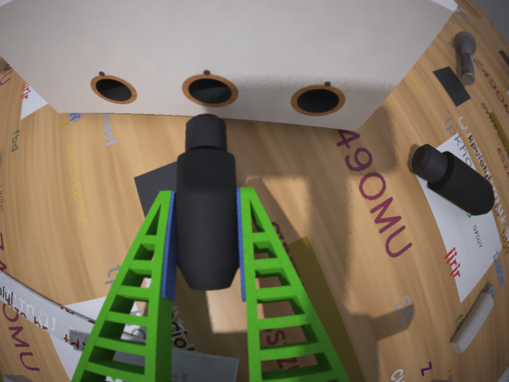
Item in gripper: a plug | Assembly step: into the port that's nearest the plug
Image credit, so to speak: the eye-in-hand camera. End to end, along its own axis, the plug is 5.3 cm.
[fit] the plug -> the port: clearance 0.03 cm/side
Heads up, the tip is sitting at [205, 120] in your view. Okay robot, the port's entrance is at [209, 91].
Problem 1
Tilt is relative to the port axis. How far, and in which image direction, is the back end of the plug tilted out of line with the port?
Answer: 7.7° to the right
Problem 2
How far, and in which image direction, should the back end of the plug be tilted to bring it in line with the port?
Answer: 7.7° to the left
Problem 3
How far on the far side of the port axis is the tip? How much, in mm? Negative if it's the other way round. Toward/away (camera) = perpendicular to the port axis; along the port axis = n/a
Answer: 8.4
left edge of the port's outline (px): [188, 88]
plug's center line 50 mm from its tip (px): [209, 278]
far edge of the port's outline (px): [207, 103]
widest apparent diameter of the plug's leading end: 28 px
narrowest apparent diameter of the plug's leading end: 14 px
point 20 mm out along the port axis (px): [200, 150]
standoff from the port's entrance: 6.0 mm
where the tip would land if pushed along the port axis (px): [208, 105]
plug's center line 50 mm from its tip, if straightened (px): [186, 277]
